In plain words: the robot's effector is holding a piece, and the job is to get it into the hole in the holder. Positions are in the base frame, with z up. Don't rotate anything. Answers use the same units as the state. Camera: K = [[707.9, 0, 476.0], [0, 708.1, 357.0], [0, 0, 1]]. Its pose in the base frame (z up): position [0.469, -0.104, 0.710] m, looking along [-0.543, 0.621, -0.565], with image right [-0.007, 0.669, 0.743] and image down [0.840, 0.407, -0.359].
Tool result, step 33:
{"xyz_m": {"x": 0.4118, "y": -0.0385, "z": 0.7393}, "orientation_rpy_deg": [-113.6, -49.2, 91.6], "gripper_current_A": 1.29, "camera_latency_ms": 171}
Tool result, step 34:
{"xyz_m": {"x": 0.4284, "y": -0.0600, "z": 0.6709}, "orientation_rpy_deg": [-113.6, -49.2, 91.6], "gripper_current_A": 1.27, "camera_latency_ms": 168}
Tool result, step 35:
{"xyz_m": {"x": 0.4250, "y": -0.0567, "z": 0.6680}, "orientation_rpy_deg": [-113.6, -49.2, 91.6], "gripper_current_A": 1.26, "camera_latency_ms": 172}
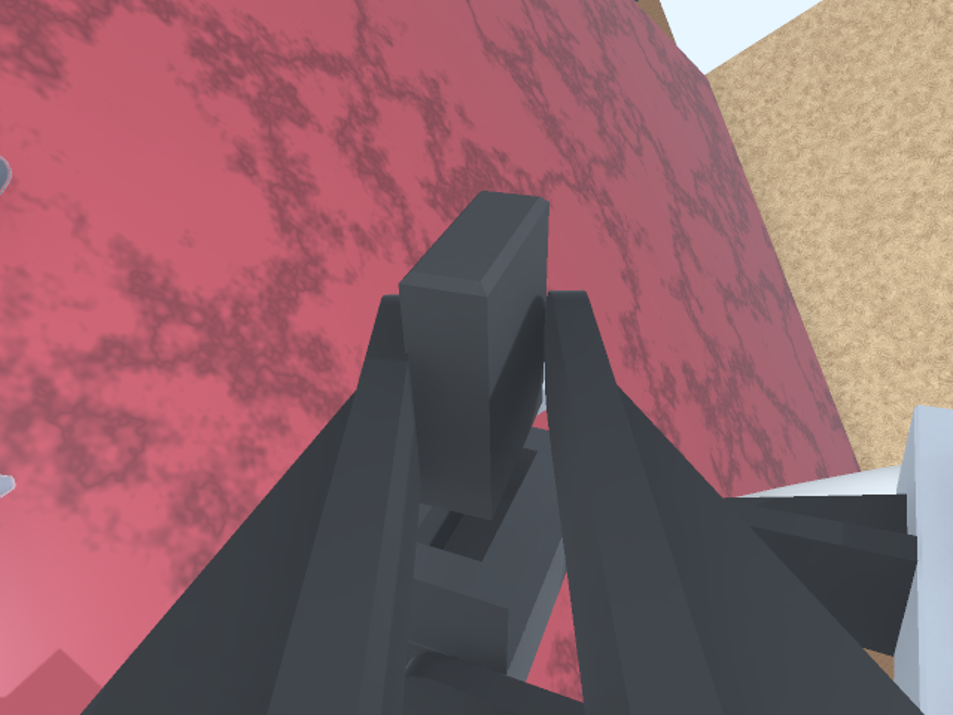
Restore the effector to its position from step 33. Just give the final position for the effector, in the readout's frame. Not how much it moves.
{"x": 0.4118, "y": -0.0385, "z": 0.7393}

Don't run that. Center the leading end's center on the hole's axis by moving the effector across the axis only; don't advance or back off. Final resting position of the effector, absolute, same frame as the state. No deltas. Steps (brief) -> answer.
Now at {"x": 0.4250, "y": -0.0567, "z": 0.6680}
Move by {"x": -0.0053, "y": 0.0013, "z": -0.0023}
x: 0.4250 - 0.0053 = 0.4197
y: -0.0567 + 0.0013 = -0.0554
z: 0.6680 - 0.0023 = 0.6657
Answer: {"x": 0.4197, "y": -0.0554, "z": 0.6657}
